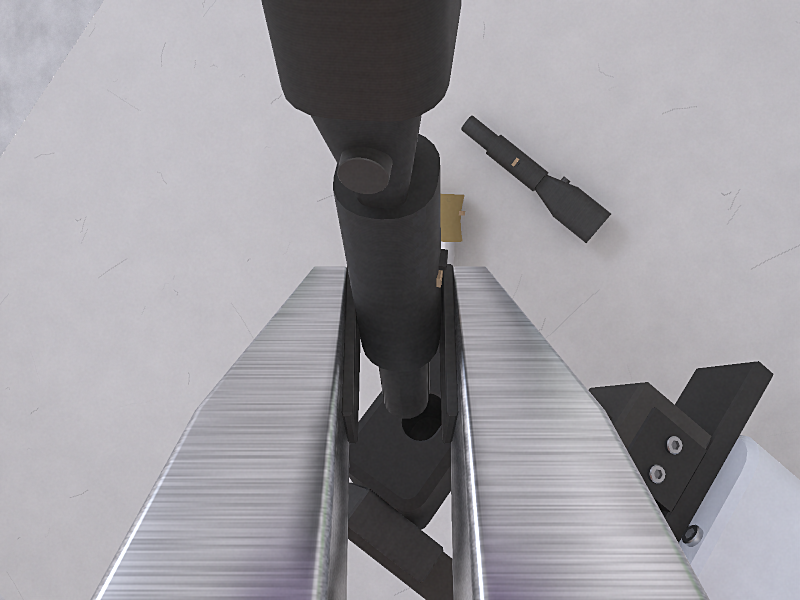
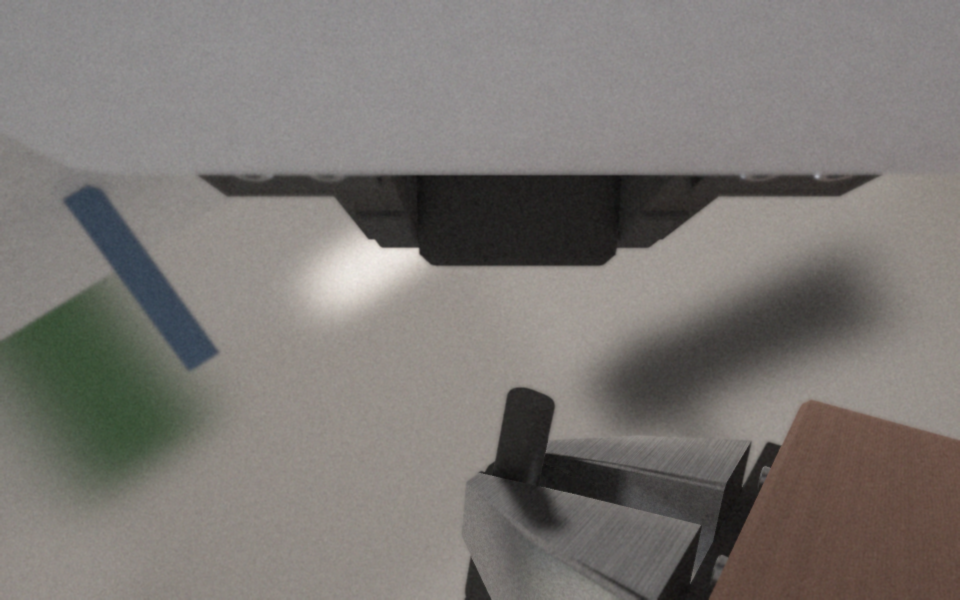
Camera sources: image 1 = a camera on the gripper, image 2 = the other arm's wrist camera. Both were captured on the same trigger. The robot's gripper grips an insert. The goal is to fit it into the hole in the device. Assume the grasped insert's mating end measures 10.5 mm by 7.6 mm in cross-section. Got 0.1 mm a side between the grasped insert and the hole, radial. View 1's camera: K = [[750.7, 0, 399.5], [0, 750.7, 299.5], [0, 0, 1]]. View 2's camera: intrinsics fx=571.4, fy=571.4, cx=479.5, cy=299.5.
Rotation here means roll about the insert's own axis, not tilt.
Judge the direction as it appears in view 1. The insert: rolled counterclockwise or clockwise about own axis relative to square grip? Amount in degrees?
8 degrees clockwise

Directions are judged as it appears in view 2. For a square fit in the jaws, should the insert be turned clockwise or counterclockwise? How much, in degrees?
8 degrees clockwise

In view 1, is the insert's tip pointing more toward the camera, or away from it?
Away

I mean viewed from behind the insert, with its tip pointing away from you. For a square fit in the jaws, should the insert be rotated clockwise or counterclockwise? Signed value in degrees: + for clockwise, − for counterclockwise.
-8

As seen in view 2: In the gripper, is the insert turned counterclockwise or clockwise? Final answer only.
Counterclockwise
